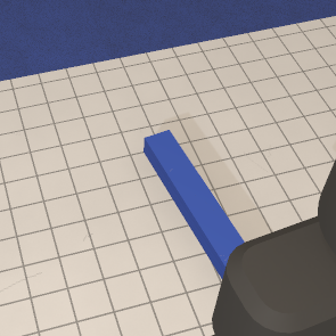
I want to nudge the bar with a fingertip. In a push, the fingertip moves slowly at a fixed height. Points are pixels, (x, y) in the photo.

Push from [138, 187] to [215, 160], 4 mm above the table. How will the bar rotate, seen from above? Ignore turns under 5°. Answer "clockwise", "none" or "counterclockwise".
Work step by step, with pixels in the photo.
In the photo, it goes mostly right.
The center of mass is at [206, 218].
The push's line passes above the center of mass.
Pushing right, above the center of mass, turns it clockwise.
Answer: clockwise
